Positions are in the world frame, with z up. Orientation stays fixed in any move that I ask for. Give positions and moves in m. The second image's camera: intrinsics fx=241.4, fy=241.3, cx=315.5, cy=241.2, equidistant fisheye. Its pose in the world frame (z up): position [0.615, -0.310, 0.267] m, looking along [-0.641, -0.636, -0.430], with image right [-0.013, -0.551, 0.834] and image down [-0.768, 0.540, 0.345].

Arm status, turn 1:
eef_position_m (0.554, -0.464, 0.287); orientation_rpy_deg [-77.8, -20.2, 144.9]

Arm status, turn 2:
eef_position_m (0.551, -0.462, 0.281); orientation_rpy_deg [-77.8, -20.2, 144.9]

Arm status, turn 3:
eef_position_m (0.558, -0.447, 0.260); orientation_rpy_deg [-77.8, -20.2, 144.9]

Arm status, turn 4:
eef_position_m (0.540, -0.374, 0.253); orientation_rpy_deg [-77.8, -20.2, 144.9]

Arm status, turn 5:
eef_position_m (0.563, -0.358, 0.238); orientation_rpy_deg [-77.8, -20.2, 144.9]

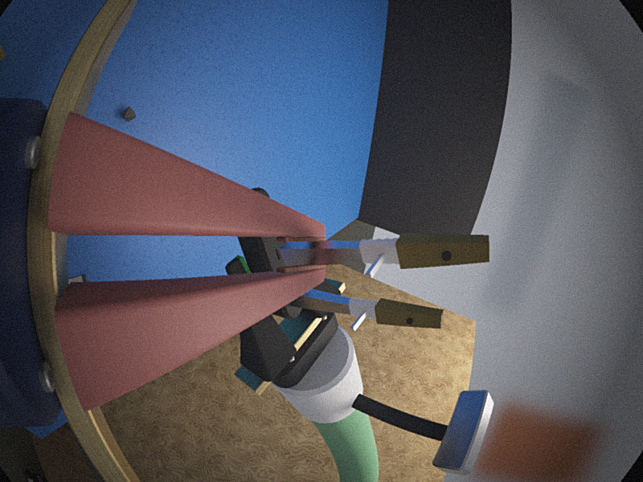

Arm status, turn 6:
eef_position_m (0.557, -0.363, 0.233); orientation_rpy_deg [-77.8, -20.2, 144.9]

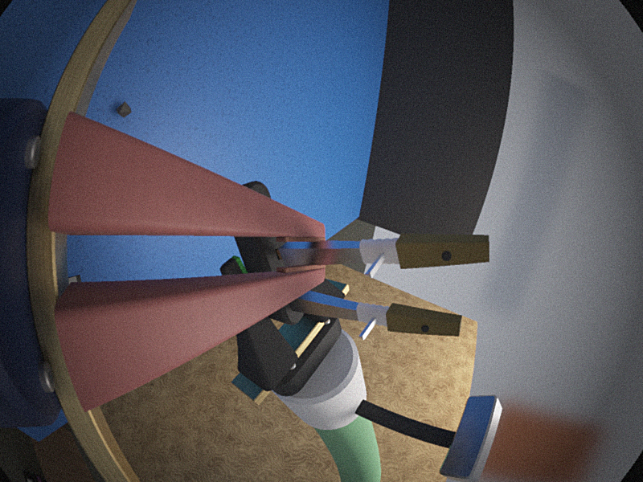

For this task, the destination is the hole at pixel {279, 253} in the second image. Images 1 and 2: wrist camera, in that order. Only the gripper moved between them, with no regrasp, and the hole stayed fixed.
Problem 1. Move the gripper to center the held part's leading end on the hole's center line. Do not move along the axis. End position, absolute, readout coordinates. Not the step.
(0.556, -0.364, 0.233)

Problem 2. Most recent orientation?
[-77.8, -20.2, 144.9]

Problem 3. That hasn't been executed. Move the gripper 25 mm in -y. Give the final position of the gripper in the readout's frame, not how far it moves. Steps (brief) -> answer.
Now at (0.557, -0.363, 0.233)
Move by (0.000, -0.025, 0.000)
x: 0.557 + 0.000 = 0.557
y: -0.363 - 0.025 = -0.388
z: 0.233 + 0.000 = 0.233
=> (0.557, -0.388, 0.233)

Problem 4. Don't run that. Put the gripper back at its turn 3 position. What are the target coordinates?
(0.558, -0.447, 0.260)
